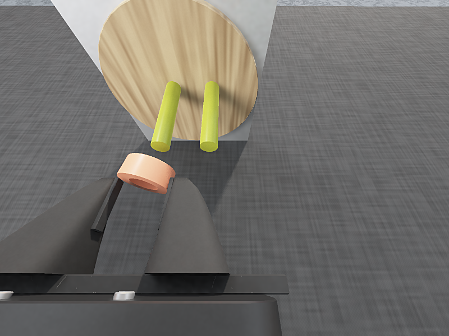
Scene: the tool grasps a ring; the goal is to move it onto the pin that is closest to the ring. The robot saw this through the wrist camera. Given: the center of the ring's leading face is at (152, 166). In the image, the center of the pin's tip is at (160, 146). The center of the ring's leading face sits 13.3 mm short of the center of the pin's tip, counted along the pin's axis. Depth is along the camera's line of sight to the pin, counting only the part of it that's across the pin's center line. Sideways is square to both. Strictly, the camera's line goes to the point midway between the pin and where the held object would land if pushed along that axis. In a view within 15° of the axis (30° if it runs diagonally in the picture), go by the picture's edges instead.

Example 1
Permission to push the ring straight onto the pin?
No. Swing the ring's tail end 11° right and 6° closer to the camera, pivoting on its leading end. Move the ring 1.6 mm right and 1.6 mm closer to the camera. Then slide it straight on.
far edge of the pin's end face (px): (159, 151)
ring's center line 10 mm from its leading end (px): (145, 181)
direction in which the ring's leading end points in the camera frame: [0.22, -0.87, 0.45]
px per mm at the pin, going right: 1.7
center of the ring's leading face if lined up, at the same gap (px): (156, 165)
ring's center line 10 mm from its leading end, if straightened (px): (148, 181)
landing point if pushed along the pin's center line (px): (157, 147)
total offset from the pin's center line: 2.3 mm
